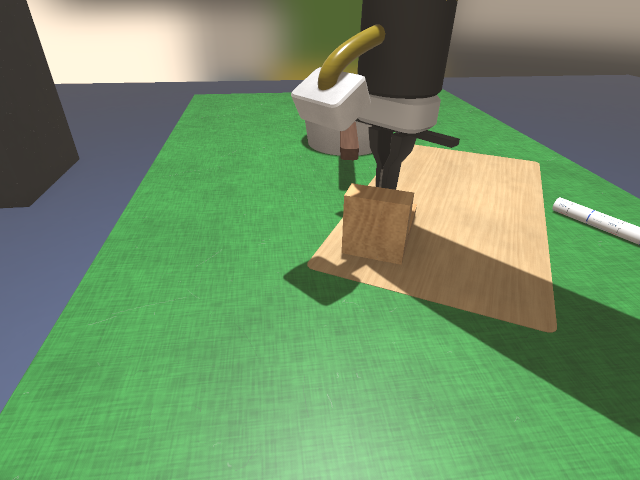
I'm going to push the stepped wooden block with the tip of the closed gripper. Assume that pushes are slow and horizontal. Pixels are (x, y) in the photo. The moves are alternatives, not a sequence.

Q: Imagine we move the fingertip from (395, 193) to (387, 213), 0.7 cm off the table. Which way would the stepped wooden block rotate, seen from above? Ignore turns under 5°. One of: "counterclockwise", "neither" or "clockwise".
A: neither

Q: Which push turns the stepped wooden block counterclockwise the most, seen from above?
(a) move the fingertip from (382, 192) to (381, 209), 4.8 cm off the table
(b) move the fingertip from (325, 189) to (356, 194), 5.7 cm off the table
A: (b)
